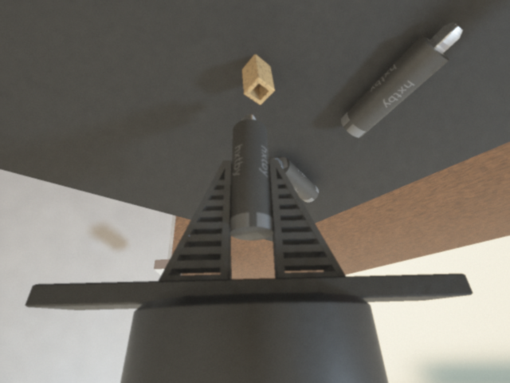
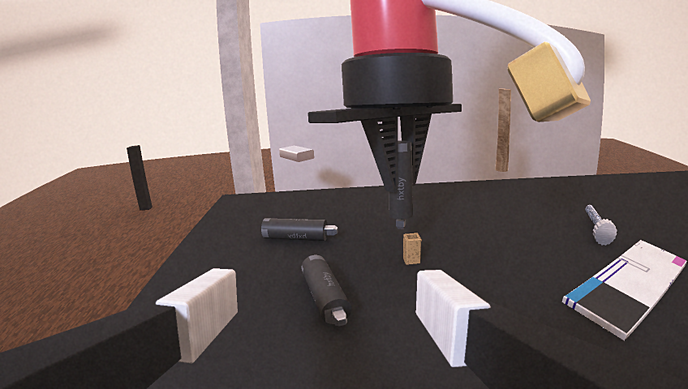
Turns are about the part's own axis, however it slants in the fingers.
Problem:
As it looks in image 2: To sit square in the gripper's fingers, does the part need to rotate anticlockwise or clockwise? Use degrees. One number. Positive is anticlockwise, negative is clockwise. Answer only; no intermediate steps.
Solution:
-26
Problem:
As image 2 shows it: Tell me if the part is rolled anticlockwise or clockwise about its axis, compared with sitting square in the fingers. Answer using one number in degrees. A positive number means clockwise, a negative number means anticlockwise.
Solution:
-26
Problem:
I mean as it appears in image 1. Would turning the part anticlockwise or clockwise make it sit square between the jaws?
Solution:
clockwise
